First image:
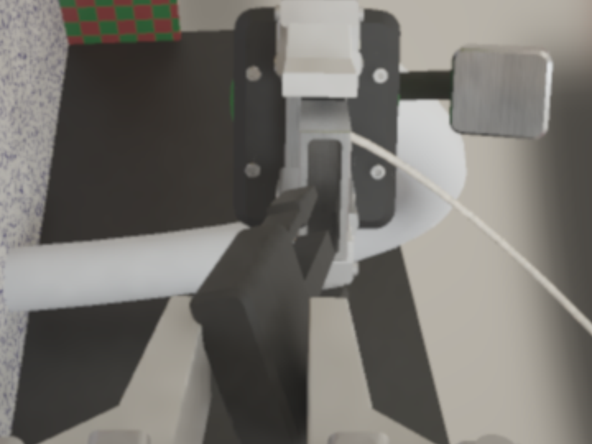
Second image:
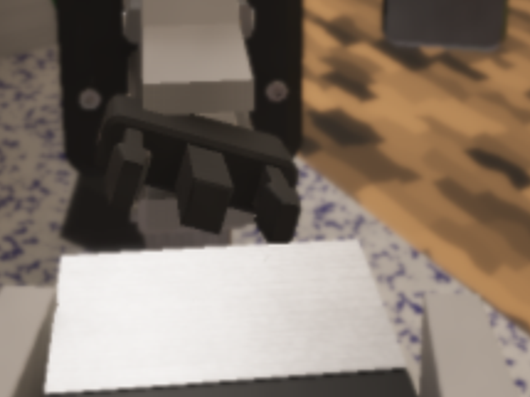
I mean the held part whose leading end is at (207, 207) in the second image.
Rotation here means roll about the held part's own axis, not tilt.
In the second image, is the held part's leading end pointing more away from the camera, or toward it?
toward
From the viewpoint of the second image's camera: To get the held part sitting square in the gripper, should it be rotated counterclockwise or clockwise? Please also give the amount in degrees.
18° counterclockwise
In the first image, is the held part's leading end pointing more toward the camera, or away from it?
away
